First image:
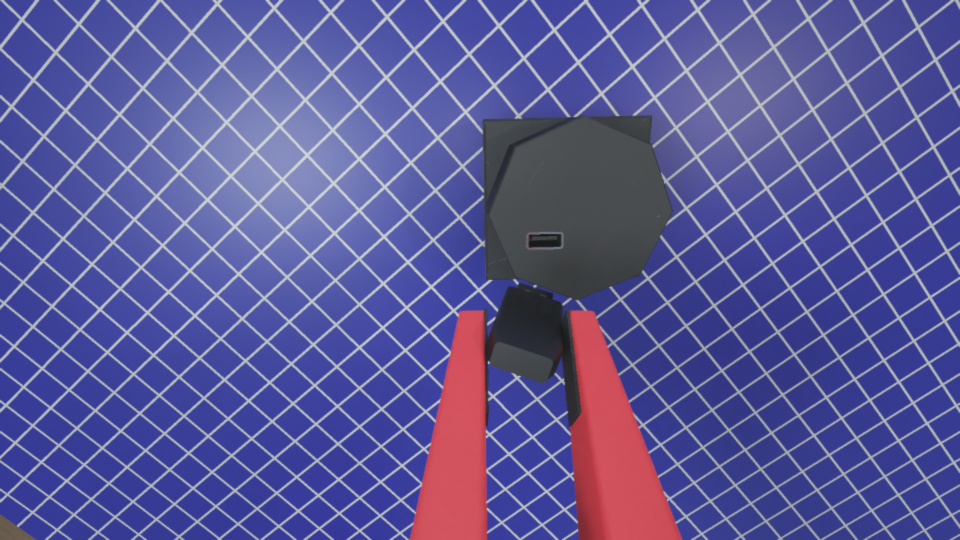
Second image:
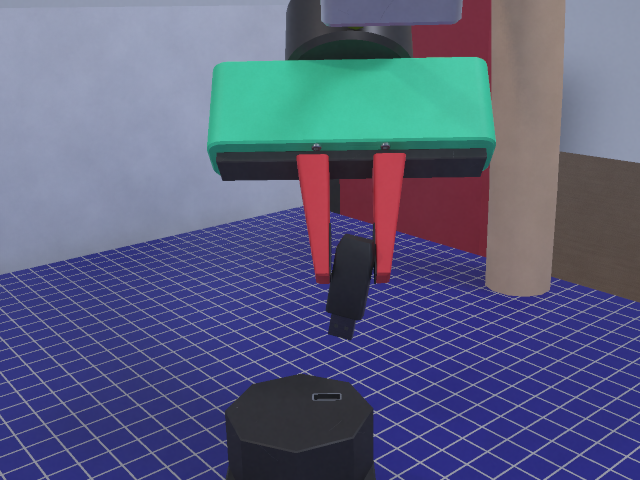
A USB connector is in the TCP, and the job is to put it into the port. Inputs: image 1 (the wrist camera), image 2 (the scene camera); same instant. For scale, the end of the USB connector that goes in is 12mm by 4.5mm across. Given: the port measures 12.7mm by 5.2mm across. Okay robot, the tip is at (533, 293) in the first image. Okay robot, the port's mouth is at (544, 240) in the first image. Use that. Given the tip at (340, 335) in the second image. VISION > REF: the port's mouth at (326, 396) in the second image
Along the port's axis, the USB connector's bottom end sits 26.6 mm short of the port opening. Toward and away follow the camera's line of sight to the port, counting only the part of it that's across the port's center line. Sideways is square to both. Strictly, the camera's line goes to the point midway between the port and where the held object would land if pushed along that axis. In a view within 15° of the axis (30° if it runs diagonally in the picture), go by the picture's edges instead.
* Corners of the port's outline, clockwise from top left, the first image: (528, 234), (561, 233), (561, 247), (528, 247)
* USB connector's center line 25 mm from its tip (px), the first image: (528, 321)
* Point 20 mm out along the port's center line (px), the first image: (553, 253)
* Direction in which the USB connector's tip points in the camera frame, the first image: [0.18, -0.28, 0.94]
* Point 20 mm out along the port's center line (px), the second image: (326, 359)
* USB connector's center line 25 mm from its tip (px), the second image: (349, 289)
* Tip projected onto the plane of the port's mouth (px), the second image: (341, 384)
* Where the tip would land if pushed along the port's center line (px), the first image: (525, 271)
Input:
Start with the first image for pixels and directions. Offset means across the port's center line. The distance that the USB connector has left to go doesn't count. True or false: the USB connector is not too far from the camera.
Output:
False
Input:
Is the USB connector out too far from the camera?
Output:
Yes
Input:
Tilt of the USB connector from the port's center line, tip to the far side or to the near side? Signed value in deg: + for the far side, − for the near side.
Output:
5
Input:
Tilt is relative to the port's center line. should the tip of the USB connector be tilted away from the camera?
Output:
no
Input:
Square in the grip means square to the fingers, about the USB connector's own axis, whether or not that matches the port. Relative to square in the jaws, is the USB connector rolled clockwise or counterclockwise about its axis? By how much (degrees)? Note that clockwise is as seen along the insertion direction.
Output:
15 degrees clockwise
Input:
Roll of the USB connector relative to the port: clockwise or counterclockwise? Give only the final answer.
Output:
Clockwise
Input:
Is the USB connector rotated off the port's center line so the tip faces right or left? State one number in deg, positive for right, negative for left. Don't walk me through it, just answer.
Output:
9
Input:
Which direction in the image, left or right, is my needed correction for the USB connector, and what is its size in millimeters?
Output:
Right, 12 mm
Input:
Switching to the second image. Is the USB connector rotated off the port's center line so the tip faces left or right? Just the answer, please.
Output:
Left
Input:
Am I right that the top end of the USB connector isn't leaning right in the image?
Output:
No
